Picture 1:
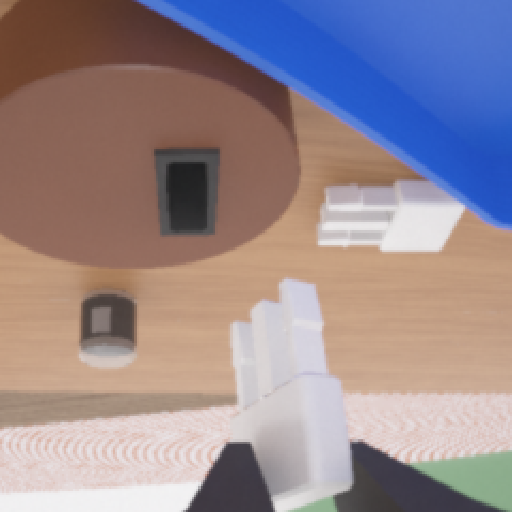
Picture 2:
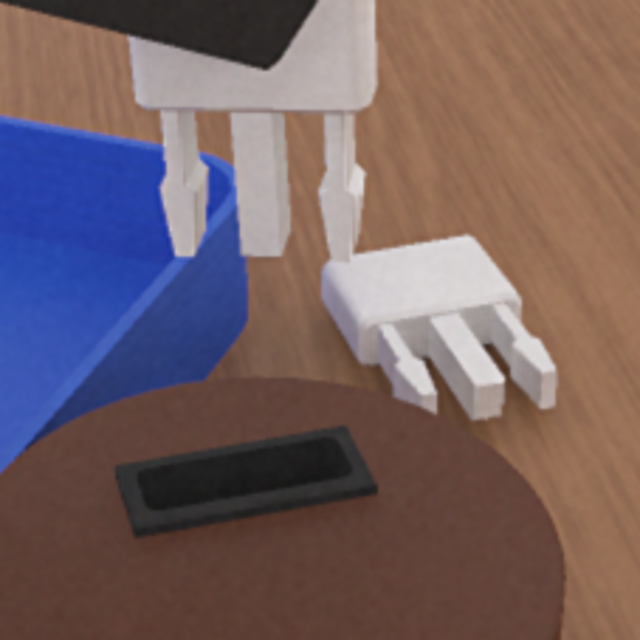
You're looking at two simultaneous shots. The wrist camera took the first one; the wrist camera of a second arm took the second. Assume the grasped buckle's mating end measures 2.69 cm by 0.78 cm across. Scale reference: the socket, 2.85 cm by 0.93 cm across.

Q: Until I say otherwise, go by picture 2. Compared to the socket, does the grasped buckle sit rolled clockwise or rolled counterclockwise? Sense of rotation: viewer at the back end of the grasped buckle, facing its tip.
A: Clockwise
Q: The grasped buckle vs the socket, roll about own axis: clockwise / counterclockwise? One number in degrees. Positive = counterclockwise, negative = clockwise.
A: -26.0
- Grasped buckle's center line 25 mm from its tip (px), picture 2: (254, 77)
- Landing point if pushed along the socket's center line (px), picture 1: (263, 218)
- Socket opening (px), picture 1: (187, 199)
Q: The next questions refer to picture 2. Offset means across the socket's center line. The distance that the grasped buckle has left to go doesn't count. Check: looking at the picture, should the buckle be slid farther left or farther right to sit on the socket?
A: Farther left
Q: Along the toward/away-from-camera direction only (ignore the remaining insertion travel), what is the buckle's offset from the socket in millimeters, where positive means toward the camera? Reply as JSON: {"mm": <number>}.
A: {"mm": -19.9}
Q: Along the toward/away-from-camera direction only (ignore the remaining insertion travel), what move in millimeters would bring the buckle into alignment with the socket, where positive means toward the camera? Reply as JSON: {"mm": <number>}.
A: {"mm": 19.9}
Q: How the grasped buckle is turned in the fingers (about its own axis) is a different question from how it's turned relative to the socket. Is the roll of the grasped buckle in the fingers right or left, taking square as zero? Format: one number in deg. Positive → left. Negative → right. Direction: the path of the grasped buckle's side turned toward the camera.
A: 25.9
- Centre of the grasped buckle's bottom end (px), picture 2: (266, 245)
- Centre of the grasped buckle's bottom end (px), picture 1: (270, 306)
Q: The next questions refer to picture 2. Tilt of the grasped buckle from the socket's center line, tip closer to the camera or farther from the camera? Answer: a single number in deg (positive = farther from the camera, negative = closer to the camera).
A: -1.4
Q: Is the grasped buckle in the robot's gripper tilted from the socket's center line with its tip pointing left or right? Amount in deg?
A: Right, 2.4°
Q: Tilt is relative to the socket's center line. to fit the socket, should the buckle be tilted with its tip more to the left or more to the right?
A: left
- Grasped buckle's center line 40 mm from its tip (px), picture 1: (290, 479)
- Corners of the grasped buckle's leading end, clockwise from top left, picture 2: (187, 228), (359, 234), (350, 263), (174, 255)
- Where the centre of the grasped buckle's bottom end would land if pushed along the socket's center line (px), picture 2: (270, 386)
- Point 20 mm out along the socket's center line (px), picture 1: (189, 275)
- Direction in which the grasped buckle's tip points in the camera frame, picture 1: [-0.06, -0.92, 0.38]
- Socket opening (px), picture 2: (244, 473)
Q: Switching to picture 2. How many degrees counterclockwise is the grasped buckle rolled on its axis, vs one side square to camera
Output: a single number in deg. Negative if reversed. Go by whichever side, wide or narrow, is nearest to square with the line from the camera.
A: -13.0
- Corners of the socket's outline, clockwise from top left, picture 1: (165, 162), (209, 161), (206, 231), (169, 232)
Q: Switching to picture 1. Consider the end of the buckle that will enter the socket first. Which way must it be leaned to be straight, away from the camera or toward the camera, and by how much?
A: Toward the camera, 1.8°
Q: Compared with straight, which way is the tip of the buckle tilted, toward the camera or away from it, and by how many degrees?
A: Away from the camera, 1.8°
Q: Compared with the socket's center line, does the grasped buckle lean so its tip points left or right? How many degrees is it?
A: Left, 2.1°
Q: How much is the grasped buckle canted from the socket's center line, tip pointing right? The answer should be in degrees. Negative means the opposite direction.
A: -2.1
